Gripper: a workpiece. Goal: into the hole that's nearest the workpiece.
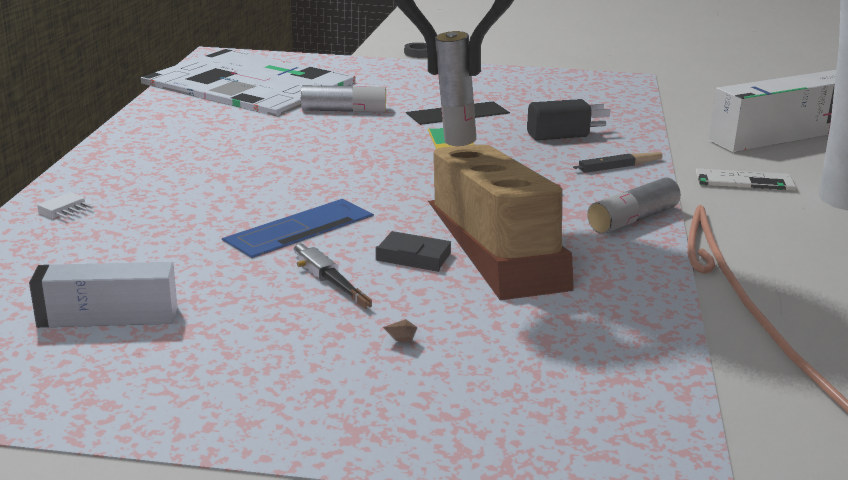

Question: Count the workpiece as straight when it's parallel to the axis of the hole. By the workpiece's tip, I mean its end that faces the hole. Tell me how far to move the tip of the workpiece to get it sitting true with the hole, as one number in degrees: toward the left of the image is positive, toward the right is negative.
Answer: 4°
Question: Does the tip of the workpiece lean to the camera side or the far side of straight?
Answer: It leans to the far side, by 11°.
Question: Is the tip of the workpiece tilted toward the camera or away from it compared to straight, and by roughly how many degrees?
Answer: Away from the camera, 11°
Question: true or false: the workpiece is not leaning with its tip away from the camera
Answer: false
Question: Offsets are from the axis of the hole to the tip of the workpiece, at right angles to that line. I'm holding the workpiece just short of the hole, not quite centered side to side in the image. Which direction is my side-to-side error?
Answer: Leftward.
